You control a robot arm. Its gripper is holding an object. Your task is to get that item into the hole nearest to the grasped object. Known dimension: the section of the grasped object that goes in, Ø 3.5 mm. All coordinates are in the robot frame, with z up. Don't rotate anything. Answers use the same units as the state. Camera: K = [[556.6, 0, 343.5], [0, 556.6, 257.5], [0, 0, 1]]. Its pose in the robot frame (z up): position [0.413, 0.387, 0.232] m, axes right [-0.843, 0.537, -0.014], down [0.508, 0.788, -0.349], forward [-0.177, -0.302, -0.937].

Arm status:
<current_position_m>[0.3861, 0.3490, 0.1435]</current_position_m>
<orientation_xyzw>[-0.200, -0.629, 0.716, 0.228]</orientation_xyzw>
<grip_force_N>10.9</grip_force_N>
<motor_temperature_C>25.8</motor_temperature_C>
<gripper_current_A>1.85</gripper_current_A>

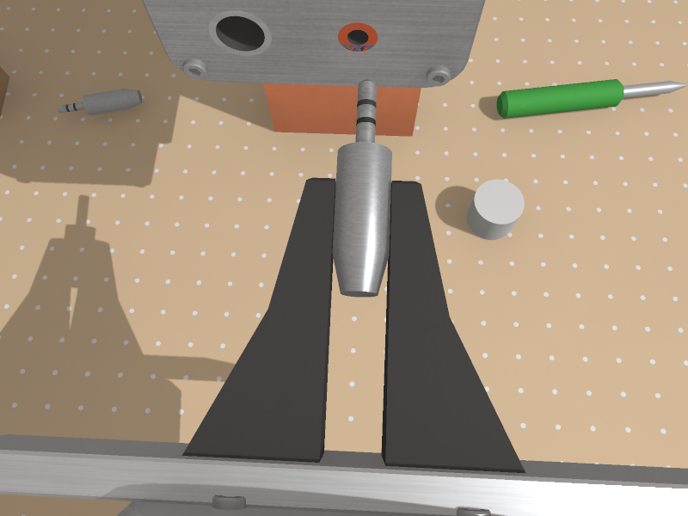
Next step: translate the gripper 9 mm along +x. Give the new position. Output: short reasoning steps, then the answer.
Now at [0.3861, 0.3490, 0.1435]
Move by [0.0090, 0.0000, 0.0000]
x: 0.3861 + 0.0090 = 0.3951
y: 0.3490 + 0.0000 = 0.3490
z: 0.1435 + 0.0000 = 0.1435
Answer: [0.3951, 0.3490, 0.1435]
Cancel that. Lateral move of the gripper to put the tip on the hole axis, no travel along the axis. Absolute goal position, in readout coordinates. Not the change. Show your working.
Now at [0.3861, 0.3490, 0.1435]
Move by [0.0018, -0.0013, 0.0009]
x: 0.3861 + 0.0018 = 0.3879
y: 0.3490 - 0.0013 = 0.3477
z: 0.1435 + 0.0009 = 0.1444
Answer: [0.3879, 0.3477, 0.1444]
